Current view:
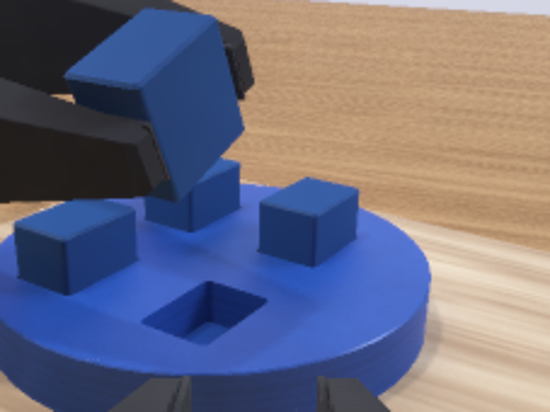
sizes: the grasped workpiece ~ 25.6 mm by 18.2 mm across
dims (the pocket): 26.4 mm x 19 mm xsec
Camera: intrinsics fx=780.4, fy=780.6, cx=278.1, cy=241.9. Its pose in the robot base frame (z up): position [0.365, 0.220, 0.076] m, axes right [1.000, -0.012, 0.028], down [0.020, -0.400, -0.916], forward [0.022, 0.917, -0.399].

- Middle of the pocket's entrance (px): x=206, y=310
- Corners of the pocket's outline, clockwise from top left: x=137, y=322, x=207, y=279, x=271, y=299, x=205, y=347
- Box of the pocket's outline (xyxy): [137, 279, 271, 347]
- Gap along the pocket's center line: 39 mm
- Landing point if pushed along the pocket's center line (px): x=183, y=322
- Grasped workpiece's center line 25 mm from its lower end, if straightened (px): x=176, y=34
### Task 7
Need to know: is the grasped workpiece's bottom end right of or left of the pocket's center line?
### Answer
Left
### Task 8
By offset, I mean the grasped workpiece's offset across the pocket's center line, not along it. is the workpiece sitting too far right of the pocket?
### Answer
no
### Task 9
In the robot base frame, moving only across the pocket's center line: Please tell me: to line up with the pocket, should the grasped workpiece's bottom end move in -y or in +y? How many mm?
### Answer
+y, 6 mm
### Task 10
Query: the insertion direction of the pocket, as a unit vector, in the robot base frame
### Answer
[0.00, 0.00, -1.00]
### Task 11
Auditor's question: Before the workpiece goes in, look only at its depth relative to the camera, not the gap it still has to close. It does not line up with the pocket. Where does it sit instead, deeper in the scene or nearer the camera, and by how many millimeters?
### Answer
Nearer the camera, 5 mm
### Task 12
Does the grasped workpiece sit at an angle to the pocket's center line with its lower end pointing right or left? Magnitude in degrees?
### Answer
Right, 14°
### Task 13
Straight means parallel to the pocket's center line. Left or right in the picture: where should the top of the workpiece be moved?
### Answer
Right
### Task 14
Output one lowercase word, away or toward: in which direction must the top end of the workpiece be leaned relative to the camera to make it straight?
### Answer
away
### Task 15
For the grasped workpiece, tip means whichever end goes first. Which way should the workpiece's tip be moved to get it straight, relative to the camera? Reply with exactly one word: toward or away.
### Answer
toward
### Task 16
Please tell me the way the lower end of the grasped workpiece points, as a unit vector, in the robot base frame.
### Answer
[0.21, 0.32, -0.92]
